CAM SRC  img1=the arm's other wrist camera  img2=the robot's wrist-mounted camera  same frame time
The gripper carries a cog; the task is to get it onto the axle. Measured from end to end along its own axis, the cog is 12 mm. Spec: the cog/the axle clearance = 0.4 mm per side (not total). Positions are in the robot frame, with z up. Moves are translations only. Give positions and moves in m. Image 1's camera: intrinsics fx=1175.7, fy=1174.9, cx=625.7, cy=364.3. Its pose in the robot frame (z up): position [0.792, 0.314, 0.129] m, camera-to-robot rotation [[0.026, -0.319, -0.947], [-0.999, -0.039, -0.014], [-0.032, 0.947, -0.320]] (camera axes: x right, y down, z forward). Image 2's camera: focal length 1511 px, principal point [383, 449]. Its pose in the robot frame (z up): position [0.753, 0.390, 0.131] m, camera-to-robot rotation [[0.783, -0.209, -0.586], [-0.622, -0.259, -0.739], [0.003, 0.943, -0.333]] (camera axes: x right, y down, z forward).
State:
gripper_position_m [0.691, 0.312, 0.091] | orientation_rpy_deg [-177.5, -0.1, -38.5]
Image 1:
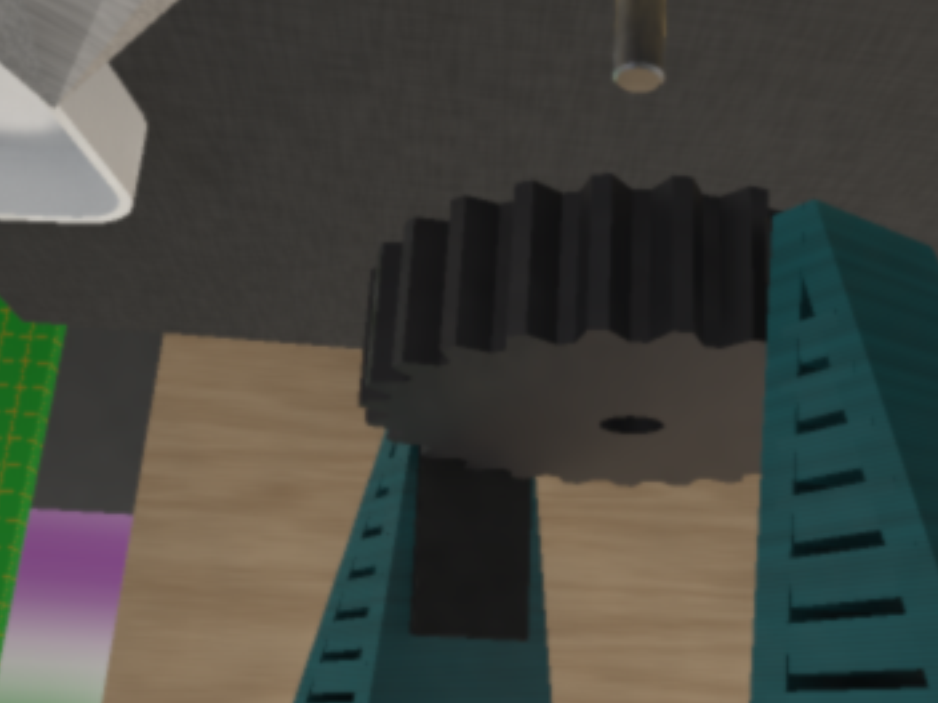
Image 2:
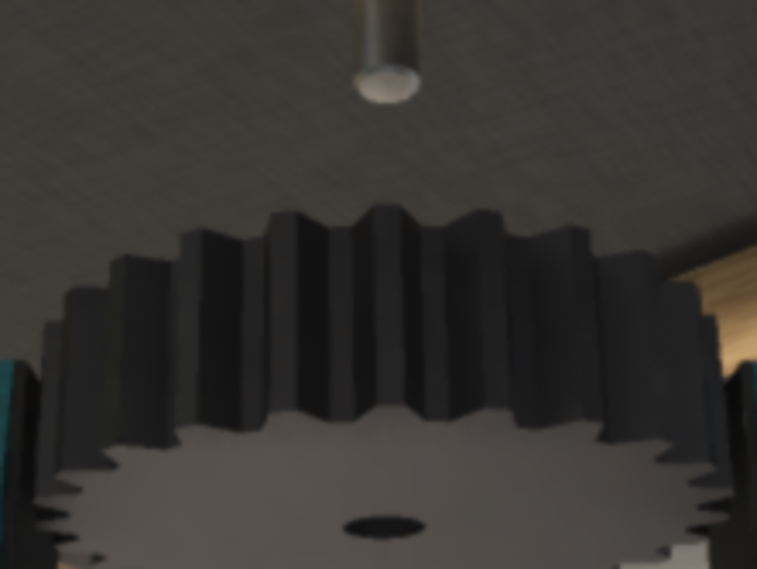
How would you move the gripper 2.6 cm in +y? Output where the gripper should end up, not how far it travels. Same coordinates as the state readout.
[0.691, 0.338, 0.091]
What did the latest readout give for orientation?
[-177.5, -0.1, -38.5]
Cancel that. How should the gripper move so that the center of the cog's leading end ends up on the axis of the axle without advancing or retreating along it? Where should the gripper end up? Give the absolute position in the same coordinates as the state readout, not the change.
[0.692, 0.312, 0.091]
